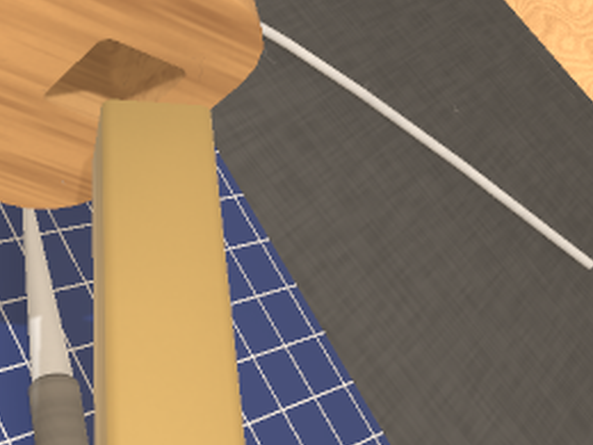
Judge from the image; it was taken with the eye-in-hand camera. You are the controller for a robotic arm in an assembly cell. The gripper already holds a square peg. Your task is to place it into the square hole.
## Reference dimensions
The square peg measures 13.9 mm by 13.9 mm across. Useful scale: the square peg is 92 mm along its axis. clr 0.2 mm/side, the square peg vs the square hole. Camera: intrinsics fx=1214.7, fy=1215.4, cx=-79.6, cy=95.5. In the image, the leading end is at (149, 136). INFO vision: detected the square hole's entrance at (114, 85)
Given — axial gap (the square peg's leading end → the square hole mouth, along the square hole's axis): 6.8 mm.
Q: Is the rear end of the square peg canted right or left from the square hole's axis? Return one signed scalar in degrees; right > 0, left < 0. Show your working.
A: Leading end at (149, 136)
30 mm back along its center line: (159, 329)
If it were straight, that would be at (186, 342)
The difference has a component of 23.9 px left
At about 8.88 px/mm, that's 23.9 / 8.88 = 2.7 mm
Its rear end leans asin(2.7 / 30) = 5° that way, so its leading end points right
=> -5
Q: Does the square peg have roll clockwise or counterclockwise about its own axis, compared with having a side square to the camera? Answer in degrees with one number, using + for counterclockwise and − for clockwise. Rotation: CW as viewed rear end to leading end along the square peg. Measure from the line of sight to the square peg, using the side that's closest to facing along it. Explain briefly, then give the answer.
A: Across its leading end, its midline runs from (100, 132) to (198, 139)
Square to the camera, that would run from (100, 138) to (199, 133)
So it's rolled about 10° clockwise
=> -10
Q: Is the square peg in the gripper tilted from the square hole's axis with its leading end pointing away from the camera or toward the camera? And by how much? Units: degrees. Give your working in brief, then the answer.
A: If it were straight, the square peg would be seen about 53° from end-on
It's seen about 47° from end-on
Its rear end leans 53 - 47 = 6° toward the camera, so its leading end points away from the camera
=> Away, 6°
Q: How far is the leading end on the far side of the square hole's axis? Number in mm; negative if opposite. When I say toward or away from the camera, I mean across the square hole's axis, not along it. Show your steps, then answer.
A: Leading end at (149, 136), square hole at (114, 85)
Gap along the axis ≈ 6.8 mm
Pushed straight in, it lands at (142, 96)
Its miss has a component of 15.0 px away from the camera
Scale that way ≈ 4.72 px/mm
Offset = 15.0 / 4.72 = 3.2 mm
=> 3.2
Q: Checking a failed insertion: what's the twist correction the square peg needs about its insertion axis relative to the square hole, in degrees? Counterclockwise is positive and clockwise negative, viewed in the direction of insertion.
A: -31°
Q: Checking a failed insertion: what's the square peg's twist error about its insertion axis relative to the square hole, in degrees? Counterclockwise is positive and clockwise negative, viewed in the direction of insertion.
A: 31°
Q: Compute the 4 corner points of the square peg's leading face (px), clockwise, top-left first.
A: (106, 98), (206, 105), (190, 171), (95, 164)
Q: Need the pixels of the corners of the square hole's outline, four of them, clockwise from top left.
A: (39, 98), (104, 35), (191, 72), (123, 131)
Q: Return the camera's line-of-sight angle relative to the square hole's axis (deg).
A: 51°
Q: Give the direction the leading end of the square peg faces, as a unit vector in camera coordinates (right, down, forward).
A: [0.09, -0.71, 0.70]
